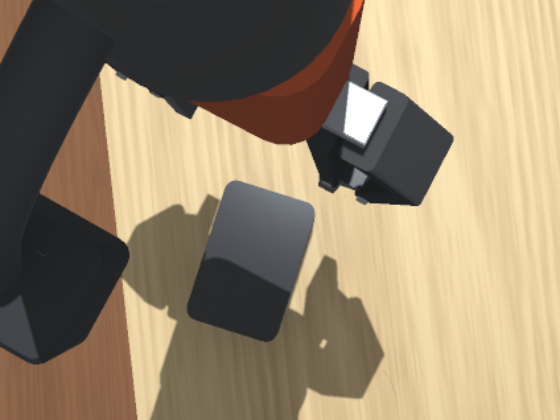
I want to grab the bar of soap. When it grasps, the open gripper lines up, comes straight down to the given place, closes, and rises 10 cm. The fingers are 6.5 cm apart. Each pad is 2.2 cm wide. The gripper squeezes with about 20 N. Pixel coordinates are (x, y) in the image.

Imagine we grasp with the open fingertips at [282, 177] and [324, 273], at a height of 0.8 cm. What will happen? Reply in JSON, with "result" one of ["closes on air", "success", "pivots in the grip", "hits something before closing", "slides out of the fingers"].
{"result": "slides out of the fingers"}
